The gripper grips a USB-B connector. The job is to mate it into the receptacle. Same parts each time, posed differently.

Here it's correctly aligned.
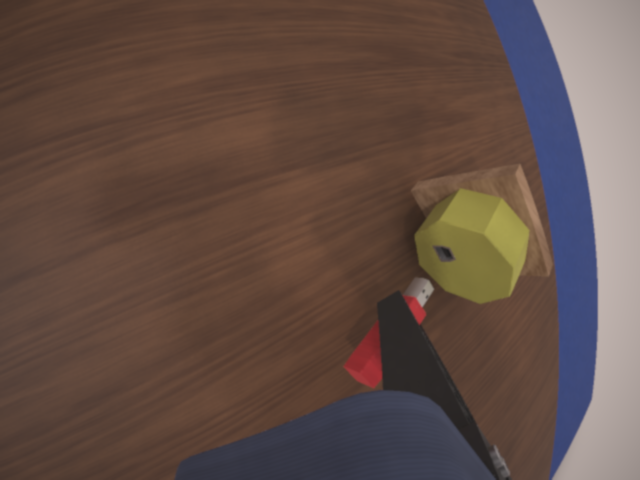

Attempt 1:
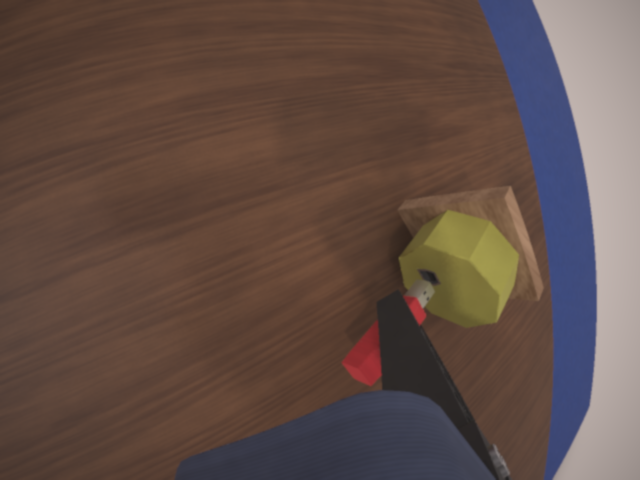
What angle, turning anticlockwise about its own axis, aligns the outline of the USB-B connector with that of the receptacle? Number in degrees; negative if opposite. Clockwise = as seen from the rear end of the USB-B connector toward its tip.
0
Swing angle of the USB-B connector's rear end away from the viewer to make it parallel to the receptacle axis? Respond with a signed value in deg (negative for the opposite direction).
2
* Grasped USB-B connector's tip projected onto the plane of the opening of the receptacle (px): (432, 277)
